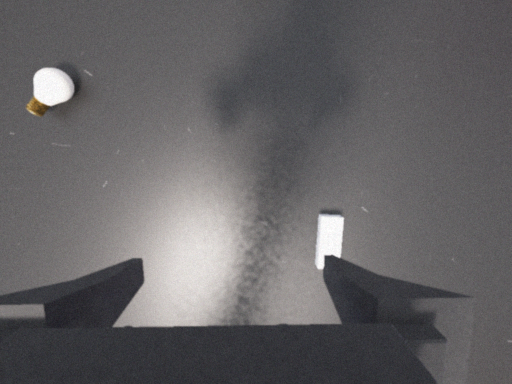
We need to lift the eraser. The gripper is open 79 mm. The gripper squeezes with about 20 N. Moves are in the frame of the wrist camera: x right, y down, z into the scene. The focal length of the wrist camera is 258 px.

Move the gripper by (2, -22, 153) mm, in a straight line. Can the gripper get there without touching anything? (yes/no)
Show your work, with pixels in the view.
Path of the gripper's tip: (232, 268) to (247, 202)
Height above the table: 147 mm to -8 mm
After 147 mm, a finger hits the table at (289, 207).
Answer: no
